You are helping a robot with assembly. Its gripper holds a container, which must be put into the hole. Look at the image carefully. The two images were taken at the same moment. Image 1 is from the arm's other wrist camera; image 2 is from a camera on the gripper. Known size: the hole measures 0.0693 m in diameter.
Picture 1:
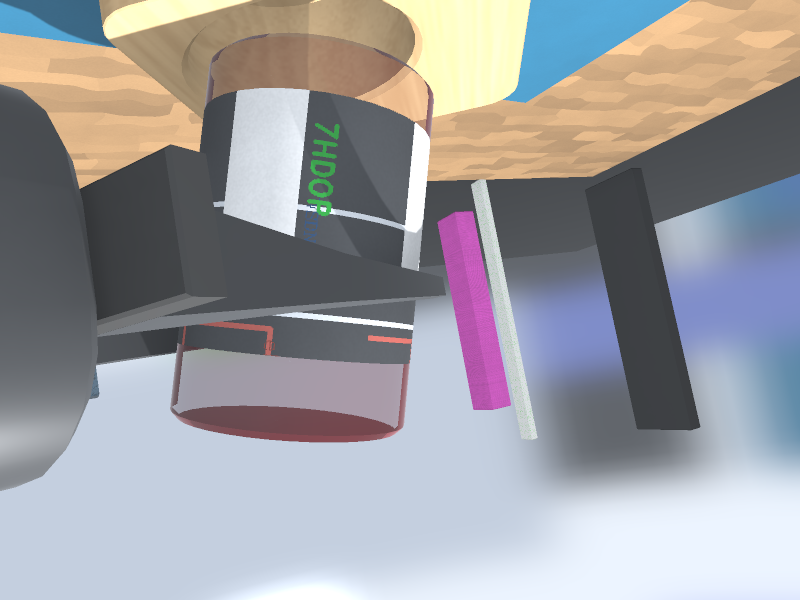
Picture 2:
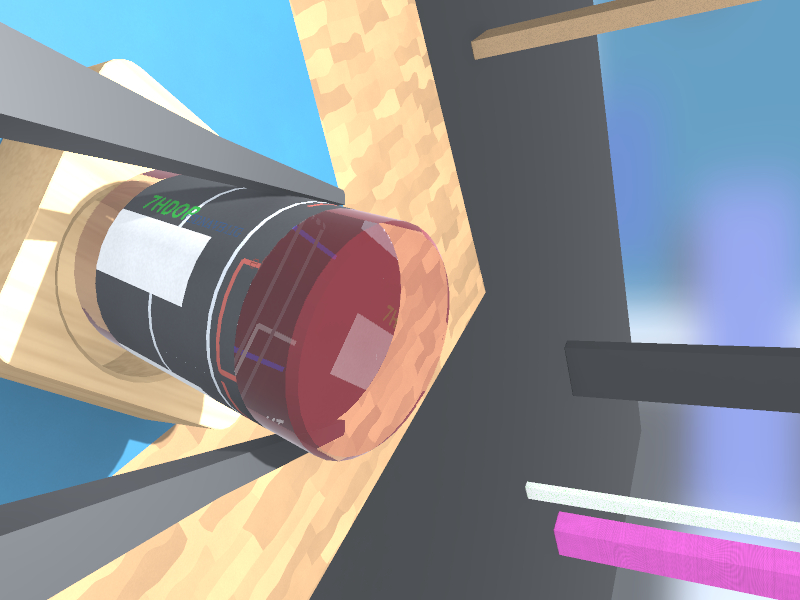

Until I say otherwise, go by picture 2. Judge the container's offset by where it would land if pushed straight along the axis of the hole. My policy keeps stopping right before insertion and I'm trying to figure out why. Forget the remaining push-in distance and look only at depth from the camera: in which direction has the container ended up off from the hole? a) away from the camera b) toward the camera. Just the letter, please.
b
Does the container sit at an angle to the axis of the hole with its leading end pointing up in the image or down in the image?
up
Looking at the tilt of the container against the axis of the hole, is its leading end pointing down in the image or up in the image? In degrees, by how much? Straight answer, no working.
up, 14 deg
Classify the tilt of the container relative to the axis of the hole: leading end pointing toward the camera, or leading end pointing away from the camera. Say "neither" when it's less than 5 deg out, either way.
away
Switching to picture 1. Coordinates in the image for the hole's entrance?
(306, 66)
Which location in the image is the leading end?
(324, 84)
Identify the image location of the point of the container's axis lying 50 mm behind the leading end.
(307, 250)
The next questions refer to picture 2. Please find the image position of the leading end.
(165, 261)
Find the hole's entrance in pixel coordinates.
(153, 282)
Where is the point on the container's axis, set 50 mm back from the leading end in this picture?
(259, 297)
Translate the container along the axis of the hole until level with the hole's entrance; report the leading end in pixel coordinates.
(147, 262)
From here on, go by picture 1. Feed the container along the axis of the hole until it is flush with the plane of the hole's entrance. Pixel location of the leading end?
(319, 54)
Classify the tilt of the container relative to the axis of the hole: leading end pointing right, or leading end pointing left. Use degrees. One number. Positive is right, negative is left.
15
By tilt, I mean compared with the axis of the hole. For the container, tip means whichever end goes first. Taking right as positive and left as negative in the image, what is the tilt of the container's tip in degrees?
15°
